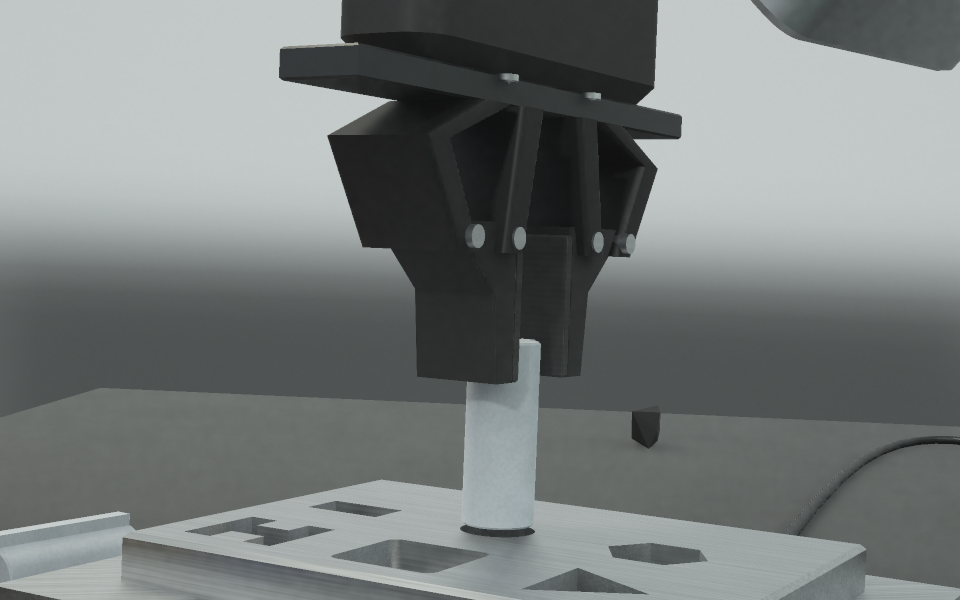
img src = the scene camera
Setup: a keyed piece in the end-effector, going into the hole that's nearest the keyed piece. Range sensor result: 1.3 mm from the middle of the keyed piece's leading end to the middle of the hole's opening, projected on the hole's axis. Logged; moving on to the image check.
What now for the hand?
Roll the keyed piece 3 degrees counterclockwise, as seen from its upper end. Then slide it straight in.
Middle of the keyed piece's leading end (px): (497, 523)
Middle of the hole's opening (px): (497, 529)
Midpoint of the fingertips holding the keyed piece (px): (501, 376)
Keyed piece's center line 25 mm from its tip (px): (502, 405)
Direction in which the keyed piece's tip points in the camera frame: [-0.04, 1.00, 0.04]
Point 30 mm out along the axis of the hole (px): (503, 387)
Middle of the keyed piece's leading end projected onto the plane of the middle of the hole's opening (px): (497, 529)
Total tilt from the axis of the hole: 0 degrees
